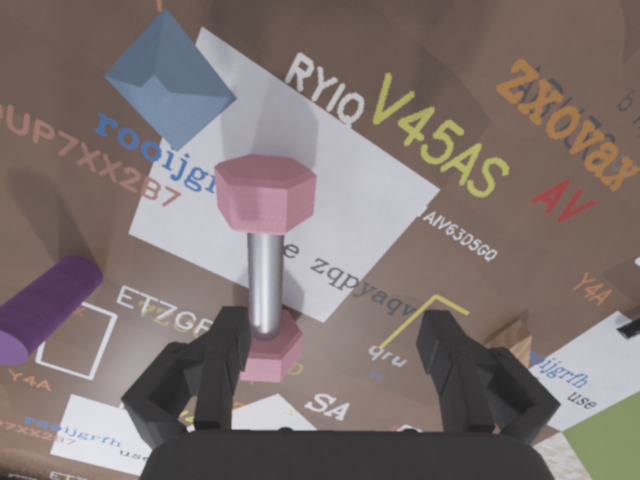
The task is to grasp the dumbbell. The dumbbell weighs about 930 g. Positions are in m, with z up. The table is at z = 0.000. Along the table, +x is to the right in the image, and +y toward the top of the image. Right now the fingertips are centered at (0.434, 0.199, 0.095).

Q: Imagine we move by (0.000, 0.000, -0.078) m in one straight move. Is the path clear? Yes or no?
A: No

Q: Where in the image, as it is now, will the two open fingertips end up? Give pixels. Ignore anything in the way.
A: (272, 239) and (387, 242)

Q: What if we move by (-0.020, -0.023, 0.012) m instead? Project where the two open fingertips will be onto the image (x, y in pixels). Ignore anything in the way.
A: (208, 379) and (376, 382)

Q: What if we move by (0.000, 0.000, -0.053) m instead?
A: (267, 259) and (395, 262)

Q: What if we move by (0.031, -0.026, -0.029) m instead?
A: (318, 318) and (451, 320)

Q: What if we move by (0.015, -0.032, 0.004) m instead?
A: (285, 375) and (440, 377)
